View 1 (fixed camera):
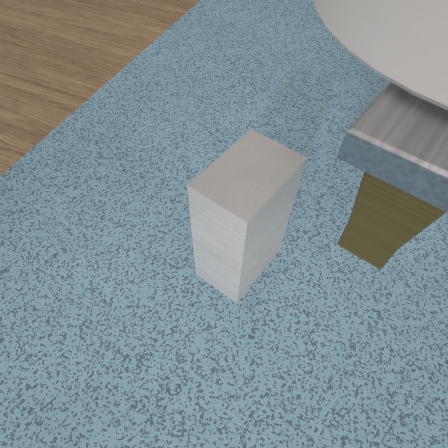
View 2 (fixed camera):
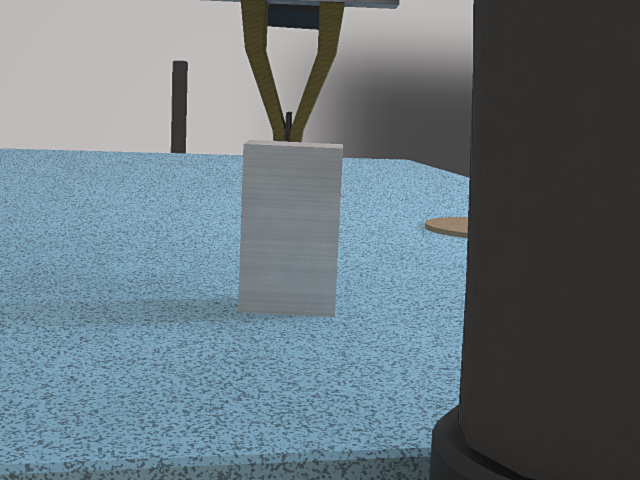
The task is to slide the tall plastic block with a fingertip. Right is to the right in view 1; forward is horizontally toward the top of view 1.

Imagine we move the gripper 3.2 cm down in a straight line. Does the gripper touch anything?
No.
